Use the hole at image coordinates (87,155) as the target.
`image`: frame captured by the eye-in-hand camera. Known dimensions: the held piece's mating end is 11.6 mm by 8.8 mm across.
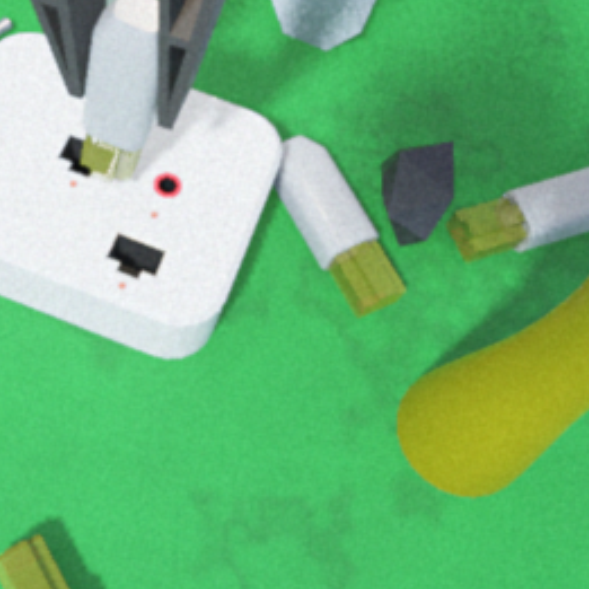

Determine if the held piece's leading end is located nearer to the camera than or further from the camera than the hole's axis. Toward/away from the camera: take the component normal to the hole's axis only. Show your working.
Tip at (110, 162), hole at (87, 155)
Gap along the axis ≈ 5.0 mm
Pushed straight in, it lands at (109, 174)
Its miss has a component of 18.2 px nearer to the camera
Scale that way ≈ 3.73 px/mm
Offset = 18.2 / 3.73 = 4.9 mm
So: Nearer
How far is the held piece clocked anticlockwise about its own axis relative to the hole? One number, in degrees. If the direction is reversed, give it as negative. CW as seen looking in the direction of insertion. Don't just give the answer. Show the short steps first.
Across its tip, its midline runs from (86, 152) to (133, 172)
Matched to the hole, that would run from (86, 152) to (133, 172)
So it's rolled about 0°
So: 0
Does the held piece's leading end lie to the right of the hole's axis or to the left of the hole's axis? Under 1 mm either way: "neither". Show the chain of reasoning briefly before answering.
Tip at (110, 162), hole at (87, 155)
Gap along the axis ≈ 5.0 mm
Pushed straight in, it lands at (109, 174)
Its miss has a component of 22.5 px to the right
Scale that way ≈ 4.34 px/mm
Offset = 22.5 / 4.34 = 5.2 mm
So: Right
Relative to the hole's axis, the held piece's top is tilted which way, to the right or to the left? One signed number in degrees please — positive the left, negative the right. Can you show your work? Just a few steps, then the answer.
Tip at (110, 162)
30 mm back along its center line: (127, 77)
If it were straight, that would be at (116, 76)
The difference has a component of 11.1 px to the right
At about 5.17 px/mm, that's 11.1 / 5.17 = 2.1 mm
Its top leans asin(2.1 / 30) = 4° that way, so its tip points to the left
So: -4
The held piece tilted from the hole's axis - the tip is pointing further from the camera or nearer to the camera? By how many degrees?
0°
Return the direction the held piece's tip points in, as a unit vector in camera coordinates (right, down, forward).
[-0.13, 0.35, 0.93]
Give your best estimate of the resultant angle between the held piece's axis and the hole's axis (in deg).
4°
